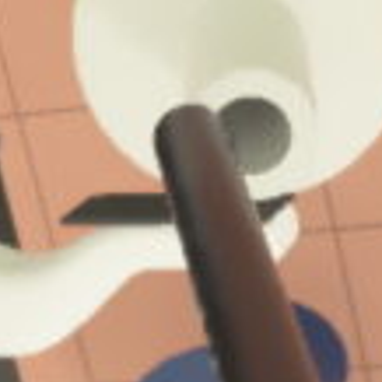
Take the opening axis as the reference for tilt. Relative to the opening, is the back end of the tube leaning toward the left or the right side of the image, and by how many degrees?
Toward the right side, 6 degrees
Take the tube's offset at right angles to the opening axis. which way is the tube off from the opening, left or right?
left
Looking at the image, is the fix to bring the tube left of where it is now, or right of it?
The fix is to bring it right.
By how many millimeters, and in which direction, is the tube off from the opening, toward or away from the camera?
1.6 mm toward the camera
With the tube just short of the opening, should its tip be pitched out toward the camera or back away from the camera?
Back away from the camera
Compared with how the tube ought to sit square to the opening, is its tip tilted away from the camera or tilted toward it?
Toward it
